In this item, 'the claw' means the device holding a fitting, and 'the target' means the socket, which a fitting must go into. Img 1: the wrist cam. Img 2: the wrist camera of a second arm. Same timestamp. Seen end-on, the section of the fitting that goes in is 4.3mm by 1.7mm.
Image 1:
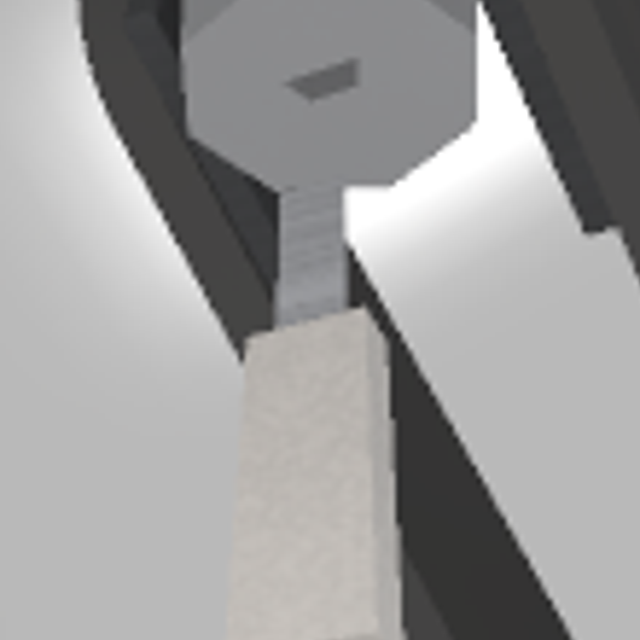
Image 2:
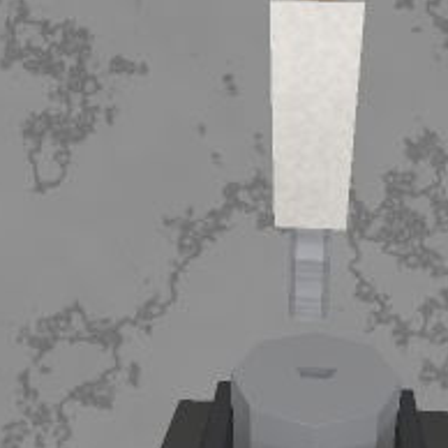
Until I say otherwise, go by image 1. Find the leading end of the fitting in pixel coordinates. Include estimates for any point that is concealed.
[318, 193]
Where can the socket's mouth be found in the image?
[327, 82]
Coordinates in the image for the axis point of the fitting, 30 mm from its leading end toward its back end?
[314, 604]
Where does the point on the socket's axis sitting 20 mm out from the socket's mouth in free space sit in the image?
[326, 328]
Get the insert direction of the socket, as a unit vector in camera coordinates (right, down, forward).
[0.07, -0.81, 0.59]
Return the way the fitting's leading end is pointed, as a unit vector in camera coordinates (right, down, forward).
[0.07, -0.81, 0.59]
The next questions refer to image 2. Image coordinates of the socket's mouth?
[316, 372]
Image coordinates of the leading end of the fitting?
[307, 318]
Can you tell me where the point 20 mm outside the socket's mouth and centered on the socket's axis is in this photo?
[322, 211]
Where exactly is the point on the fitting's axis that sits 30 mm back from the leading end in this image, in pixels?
[316, 40]
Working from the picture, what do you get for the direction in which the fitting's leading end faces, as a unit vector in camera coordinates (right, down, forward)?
[0.01, 0.86, 0.52]
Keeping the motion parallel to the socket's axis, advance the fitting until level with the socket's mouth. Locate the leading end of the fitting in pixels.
[305, 378]
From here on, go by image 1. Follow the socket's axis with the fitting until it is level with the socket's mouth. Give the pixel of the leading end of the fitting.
[318, 100]
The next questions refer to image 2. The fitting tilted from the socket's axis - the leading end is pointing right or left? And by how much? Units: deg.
0 degrees
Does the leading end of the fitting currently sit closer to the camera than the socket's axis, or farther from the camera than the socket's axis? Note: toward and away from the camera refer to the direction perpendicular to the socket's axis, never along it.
closer
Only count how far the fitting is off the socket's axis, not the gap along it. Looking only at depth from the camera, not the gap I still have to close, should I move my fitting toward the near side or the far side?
Toward the far side.
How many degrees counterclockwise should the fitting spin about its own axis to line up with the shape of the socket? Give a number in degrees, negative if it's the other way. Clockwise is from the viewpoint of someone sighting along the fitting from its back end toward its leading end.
2
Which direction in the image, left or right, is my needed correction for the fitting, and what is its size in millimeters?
Right, 1.1 mm
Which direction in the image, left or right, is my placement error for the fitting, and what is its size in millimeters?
Left, 1.1 mm
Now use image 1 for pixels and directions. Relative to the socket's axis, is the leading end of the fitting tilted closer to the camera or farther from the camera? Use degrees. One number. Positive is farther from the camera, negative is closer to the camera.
0
